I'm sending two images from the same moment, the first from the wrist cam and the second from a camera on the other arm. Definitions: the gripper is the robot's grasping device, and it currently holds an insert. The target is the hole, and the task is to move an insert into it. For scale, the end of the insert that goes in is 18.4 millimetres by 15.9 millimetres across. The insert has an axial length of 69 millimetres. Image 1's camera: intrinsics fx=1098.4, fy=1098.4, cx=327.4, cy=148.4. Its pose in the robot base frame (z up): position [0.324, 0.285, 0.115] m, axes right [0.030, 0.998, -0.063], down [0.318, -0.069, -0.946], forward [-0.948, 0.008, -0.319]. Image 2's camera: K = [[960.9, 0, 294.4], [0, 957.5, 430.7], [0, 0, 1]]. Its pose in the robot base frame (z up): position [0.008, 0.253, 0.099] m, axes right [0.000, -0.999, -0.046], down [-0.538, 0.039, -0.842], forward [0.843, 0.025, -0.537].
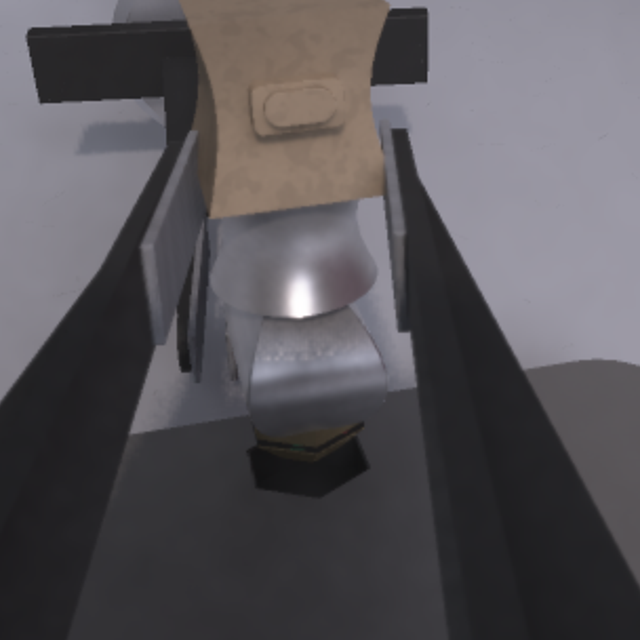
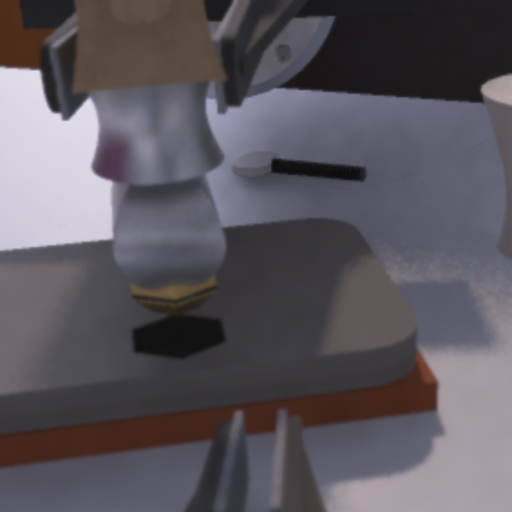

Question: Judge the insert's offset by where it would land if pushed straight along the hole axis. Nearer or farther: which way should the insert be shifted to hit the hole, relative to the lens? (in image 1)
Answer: Farther

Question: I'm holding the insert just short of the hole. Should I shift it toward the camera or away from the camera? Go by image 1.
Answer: I should shift it away from the camera.

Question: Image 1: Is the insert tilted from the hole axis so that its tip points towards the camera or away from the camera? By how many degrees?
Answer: 0 degrees
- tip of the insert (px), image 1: (307, 444)
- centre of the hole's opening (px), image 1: (307, 459)
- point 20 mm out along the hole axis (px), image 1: (298, 345)
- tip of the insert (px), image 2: (175, 305)
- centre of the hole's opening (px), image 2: (178, 335)
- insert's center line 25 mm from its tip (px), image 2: (160, 180)
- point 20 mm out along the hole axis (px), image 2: (166, 238)
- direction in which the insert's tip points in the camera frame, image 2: [0.05, 0.84, 0.54]
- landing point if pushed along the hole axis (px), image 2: (178, 327)
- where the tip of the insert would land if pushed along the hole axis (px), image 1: (309, 471)
